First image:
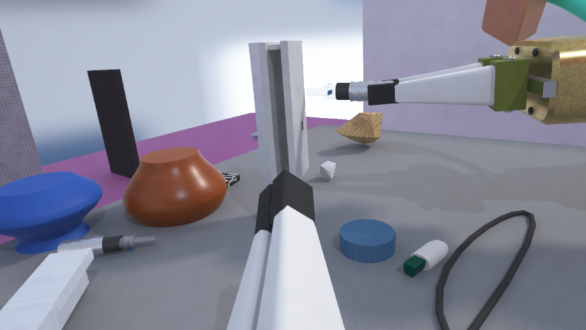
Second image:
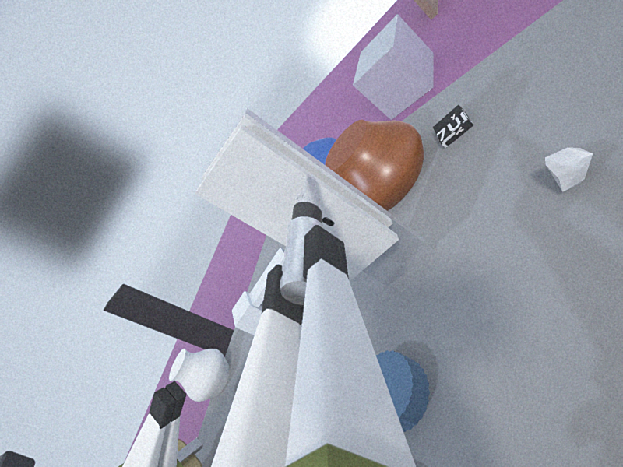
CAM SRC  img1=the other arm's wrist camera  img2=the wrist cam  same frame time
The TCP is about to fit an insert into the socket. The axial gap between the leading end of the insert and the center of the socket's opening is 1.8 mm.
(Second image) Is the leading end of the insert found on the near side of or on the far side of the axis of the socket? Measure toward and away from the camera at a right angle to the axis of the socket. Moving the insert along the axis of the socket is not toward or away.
Near side

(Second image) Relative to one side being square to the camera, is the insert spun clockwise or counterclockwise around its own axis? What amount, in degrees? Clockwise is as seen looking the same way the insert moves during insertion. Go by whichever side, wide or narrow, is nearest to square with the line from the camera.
34° clockwise

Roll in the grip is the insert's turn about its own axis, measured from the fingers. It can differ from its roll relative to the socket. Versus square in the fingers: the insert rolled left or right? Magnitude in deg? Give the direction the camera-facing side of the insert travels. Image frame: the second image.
1° left

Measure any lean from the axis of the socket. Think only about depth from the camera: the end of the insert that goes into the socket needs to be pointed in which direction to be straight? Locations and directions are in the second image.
Away from the camera
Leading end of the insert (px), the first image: (307, 91)
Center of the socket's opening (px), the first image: (302, 125)
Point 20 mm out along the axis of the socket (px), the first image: (328, 125)
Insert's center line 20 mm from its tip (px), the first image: (331, 91)
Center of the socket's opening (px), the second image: (328, 221)
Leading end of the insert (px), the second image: (310, 177)
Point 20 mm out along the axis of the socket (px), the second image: (331, 246)
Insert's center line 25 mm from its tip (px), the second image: (307, 213)
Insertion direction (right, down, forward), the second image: [-0.04, -0.61, 0.79]
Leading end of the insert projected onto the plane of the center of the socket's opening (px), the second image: (310, 176)
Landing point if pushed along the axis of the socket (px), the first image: (304, 91)
